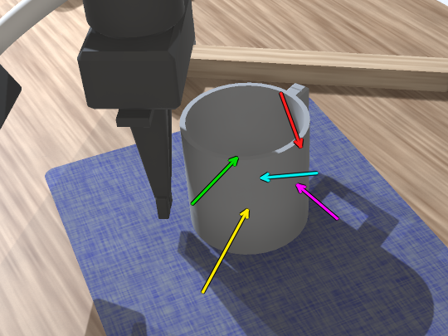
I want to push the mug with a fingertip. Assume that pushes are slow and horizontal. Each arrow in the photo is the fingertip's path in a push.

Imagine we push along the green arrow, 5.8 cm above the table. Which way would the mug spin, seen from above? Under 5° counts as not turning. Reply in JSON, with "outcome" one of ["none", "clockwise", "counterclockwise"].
{"outcome": "none"}
